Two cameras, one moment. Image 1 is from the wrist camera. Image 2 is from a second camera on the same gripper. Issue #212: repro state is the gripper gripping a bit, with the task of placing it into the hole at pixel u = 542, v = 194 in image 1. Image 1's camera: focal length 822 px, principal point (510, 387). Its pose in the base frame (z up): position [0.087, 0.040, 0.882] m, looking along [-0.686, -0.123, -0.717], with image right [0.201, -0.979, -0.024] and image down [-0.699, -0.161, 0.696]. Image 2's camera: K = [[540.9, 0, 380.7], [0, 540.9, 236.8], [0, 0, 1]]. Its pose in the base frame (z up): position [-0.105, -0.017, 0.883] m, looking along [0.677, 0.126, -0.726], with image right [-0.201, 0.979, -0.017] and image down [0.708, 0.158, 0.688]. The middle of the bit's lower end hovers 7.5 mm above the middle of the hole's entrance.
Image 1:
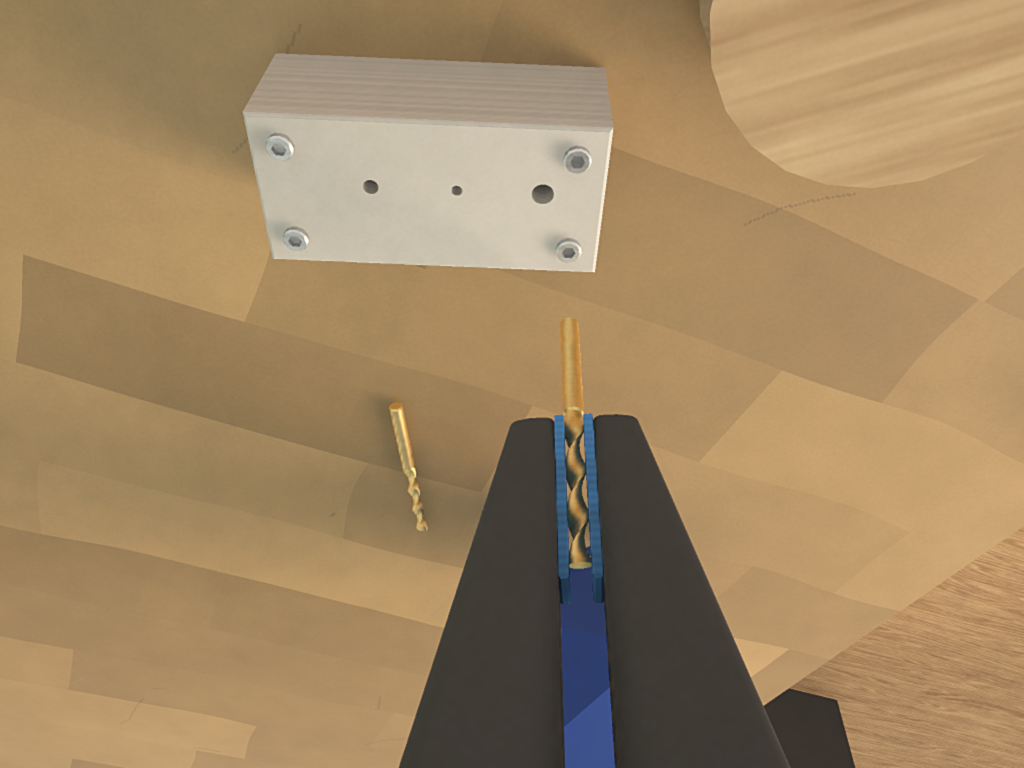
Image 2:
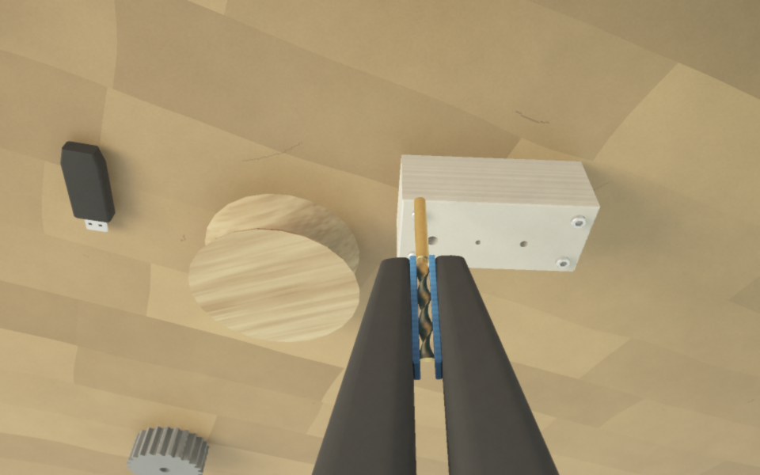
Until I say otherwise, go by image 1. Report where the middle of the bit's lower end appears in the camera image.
(569, 323)
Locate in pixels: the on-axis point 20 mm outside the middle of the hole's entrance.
(543, 261)
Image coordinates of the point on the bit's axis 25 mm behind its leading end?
(573, 419)
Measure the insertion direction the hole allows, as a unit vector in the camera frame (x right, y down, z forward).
[0.02, -0.70, 0.72]
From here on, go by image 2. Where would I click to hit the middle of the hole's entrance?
(432, 240)
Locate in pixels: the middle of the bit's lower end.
(419, 200)
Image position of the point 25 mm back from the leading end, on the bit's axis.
(422, 263)
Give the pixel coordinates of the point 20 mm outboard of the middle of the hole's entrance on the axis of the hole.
(435, 286)
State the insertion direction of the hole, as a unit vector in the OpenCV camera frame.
[0.02, -0.69, 0.73]
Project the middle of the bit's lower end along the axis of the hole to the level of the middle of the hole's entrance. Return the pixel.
(418, 184)
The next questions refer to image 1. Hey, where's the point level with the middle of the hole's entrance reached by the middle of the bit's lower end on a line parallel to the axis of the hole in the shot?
(568, 299)
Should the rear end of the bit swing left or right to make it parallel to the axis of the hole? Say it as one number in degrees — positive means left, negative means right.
0
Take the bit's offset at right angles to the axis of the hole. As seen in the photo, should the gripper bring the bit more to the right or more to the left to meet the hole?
It should bring it more to the left.
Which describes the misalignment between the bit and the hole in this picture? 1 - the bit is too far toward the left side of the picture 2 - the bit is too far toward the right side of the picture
2
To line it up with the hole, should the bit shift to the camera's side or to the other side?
the camera's side
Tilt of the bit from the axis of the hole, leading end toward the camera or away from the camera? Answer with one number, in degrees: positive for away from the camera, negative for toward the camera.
0
